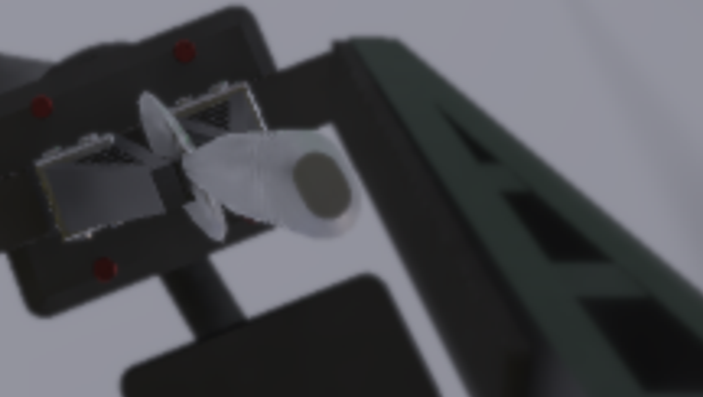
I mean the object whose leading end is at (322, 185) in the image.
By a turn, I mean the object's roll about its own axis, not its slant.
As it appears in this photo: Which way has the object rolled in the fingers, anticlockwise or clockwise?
anticlockwise
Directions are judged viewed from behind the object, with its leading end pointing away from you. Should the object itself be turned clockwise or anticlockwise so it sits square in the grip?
anticlockwise
